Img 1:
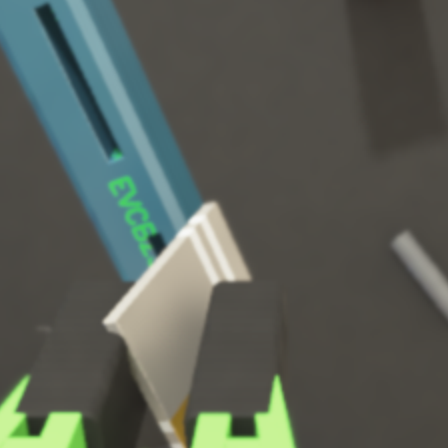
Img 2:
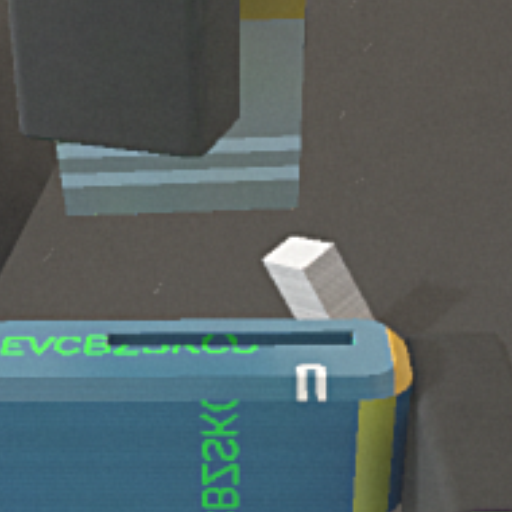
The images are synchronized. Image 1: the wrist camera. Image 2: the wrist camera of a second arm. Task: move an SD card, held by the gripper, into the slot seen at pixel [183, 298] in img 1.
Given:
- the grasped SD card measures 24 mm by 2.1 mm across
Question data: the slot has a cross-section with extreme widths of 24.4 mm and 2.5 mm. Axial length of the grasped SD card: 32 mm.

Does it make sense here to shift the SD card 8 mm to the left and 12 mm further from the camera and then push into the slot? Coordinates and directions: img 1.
Not yet. Swing the SD card's back end 16 degrees to the right and 10 degrees nearer to the camera, pivoting on its leading end. Then make that move, and guide it straight in.
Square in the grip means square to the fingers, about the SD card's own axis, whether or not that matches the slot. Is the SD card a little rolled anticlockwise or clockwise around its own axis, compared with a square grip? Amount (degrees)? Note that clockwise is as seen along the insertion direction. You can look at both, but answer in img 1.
21 degrees anticlockwise
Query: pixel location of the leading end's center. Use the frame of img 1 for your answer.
x=241, y=271
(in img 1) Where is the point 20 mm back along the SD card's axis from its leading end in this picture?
x=187, y=344
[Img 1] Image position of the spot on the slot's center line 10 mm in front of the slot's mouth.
x=175, y=327
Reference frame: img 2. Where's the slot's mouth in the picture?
x=230, y=338
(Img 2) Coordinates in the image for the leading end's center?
x=182, y=206
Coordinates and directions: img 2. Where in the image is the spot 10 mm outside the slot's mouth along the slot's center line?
x=230, y=247
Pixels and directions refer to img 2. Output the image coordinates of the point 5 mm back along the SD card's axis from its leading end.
x=180, y=170
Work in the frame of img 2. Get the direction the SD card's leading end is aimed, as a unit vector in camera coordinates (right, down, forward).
[0.05, 0.60, 0.80]
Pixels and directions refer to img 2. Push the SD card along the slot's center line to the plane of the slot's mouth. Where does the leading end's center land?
x=183, y=277
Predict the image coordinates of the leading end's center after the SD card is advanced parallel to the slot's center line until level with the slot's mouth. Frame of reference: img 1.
x=245, y=248
